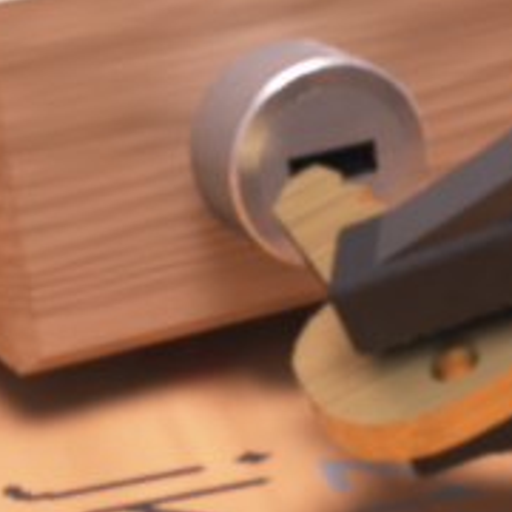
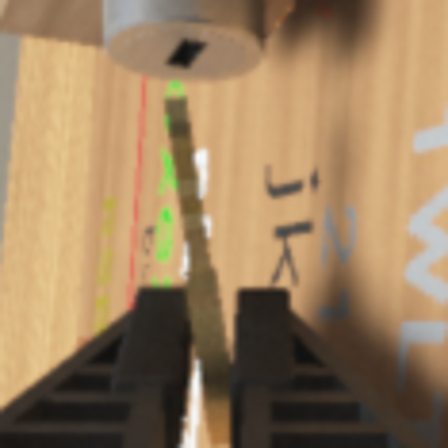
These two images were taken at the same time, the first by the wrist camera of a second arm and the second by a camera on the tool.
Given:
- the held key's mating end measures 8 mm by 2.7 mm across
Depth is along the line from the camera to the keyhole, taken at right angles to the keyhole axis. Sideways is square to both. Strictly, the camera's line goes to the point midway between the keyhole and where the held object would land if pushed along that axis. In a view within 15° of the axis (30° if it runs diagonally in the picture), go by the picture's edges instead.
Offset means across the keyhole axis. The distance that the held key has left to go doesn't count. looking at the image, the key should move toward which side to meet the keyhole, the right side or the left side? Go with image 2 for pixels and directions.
the right side
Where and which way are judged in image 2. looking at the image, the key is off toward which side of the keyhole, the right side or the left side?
the left side
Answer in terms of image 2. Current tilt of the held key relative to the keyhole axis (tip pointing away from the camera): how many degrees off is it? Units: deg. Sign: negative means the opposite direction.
-9
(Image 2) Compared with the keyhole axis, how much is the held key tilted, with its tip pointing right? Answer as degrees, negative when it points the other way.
-9
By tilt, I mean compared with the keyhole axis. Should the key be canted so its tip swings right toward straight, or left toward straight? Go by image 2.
Right
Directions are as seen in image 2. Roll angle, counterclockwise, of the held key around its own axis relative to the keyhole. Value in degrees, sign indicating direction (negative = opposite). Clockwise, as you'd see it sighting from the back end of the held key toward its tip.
18
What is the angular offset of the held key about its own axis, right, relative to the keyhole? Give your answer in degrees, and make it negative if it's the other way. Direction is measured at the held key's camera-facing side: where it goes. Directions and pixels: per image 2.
-18
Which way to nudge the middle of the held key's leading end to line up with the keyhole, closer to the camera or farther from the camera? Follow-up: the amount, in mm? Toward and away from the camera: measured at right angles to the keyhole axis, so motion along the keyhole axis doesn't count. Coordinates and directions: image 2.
Closer, 4 mm
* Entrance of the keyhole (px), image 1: (333, 165)
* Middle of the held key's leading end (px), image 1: (308, 184)
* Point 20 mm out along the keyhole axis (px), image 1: (430, 215)
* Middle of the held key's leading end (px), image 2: (175, 99)
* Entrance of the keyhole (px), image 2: (185, 53)
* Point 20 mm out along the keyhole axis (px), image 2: (184, 219)
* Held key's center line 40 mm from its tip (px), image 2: (225, 435)
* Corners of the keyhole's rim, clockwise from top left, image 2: (182, 38), (208, 42), (188, 68), (163, 64)
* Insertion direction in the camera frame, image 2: [-0.02, -0.98, 0.18]
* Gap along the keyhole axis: 4 mm
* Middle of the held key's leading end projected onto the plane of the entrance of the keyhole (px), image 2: (175, 66)
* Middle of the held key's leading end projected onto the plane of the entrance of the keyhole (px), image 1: (289, 174)
